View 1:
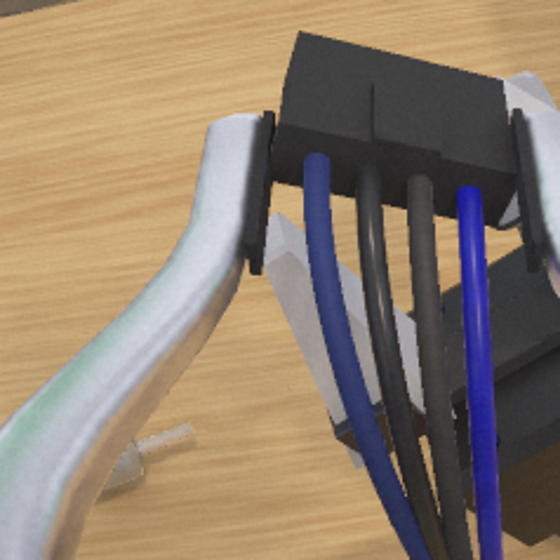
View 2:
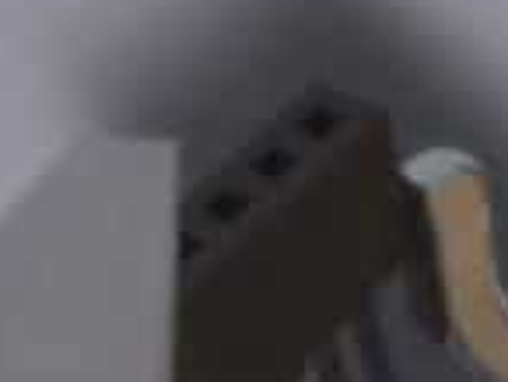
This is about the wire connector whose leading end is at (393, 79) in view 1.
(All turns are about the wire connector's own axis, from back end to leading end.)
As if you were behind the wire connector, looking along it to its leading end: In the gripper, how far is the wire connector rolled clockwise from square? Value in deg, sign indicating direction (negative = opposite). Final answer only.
17
